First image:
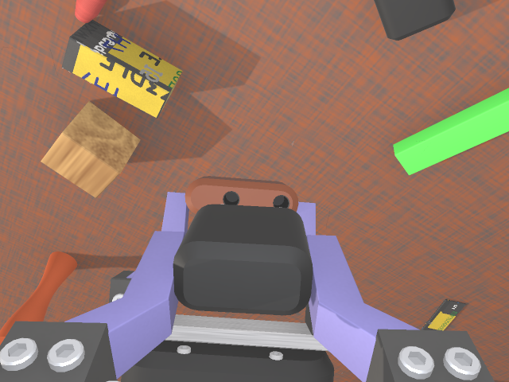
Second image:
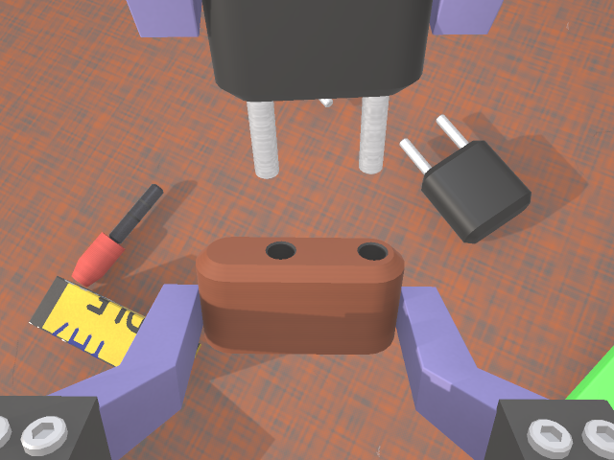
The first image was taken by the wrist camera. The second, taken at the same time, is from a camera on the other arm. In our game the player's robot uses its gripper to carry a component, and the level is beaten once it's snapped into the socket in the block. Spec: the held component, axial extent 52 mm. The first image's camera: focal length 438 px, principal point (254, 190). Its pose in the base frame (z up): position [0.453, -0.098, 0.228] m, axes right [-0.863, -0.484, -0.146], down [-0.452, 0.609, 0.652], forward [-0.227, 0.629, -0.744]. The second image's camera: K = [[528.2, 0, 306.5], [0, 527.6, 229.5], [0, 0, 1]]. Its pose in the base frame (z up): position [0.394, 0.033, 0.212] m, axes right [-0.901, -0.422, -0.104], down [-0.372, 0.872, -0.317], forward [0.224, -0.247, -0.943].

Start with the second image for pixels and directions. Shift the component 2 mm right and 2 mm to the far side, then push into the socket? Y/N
No. Swing the component's back end 12° to the far side, pivoting on its leading end. Then make that move, and push it straight in.
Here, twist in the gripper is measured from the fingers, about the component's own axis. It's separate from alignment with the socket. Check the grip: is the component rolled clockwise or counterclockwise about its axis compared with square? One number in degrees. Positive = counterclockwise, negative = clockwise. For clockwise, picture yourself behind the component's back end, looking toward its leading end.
-1
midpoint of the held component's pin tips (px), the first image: (251, 211)
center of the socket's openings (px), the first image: (256, 201)
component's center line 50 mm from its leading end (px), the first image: (242, 280)
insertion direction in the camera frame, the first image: [-0.03, -0.07, 1.00]
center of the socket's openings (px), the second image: (326, 250)
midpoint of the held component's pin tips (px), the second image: (319, 170)
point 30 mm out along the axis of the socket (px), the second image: (333, 112)
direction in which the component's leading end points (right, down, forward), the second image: [0.03, 0.70, 0.71]
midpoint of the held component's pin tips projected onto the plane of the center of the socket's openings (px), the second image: (316, 255)
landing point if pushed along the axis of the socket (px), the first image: (250, 205)
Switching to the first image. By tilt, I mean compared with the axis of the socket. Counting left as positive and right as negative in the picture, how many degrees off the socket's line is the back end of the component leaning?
3°
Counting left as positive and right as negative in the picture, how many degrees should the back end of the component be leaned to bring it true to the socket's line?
-3°
